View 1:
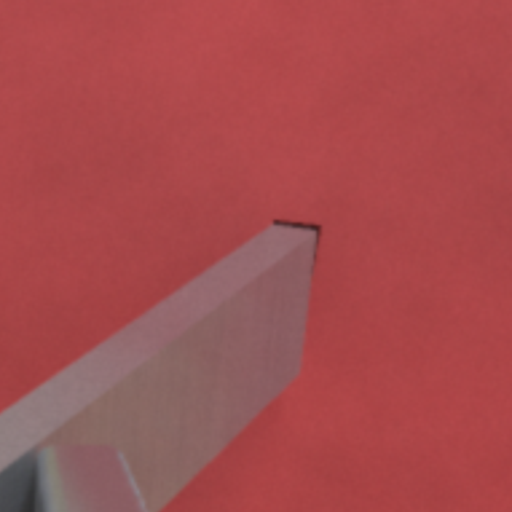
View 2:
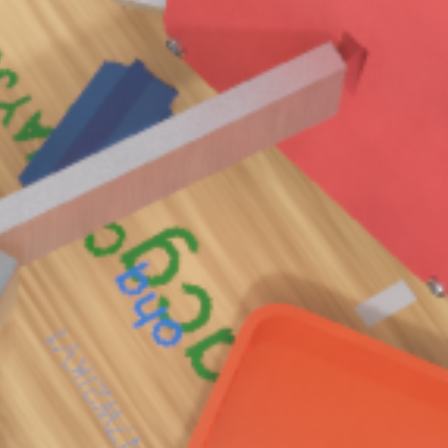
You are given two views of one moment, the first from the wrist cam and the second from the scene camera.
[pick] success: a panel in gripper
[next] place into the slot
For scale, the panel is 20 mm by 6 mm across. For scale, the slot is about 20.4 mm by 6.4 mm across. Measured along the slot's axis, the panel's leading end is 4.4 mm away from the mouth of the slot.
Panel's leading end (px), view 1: [287, 299]
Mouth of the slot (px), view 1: [285, 294]
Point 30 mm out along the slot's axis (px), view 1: [272, 371]
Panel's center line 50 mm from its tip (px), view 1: [129, 431]
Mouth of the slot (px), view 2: [348, 63]
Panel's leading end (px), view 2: [334, 77]
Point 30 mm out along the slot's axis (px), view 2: [238, 162]
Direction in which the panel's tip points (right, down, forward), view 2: [0.89, -0.42, 0.16]
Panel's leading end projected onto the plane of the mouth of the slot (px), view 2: [350, 63]
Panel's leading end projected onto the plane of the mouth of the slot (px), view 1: [288, 289]

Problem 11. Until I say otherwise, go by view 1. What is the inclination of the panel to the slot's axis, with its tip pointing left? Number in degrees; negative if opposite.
-16

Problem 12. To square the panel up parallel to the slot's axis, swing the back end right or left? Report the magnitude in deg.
Right, 16 degrees

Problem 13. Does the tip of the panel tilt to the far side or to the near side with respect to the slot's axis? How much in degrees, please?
Near side, 1 degree

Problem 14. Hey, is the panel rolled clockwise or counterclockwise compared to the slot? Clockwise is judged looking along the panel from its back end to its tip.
Counterclockwise
